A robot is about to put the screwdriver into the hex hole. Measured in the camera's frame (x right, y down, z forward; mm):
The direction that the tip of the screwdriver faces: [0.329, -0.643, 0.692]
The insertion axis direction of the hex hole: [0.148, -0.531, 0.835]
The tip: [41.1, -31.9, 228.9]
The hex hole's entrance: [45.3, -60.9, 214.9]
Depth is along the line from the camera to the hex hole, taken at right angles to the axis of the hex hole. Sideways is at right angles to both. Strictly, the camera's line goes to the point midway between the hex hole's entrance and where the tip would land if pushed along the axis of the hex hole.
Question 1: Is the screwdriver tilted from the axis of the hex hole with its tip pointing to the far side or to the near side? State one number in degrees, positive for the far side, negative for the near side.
-8
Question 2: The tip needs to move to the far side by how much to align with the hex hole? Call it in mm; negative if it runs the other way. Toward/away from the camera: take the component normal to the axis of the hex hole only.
-31
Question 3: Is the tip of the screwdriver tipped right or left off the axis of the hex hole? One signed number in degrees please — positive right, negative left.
12
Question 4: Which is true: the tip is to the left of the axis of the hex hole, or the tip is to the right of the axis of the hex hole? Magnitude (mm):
Left, 8 mm
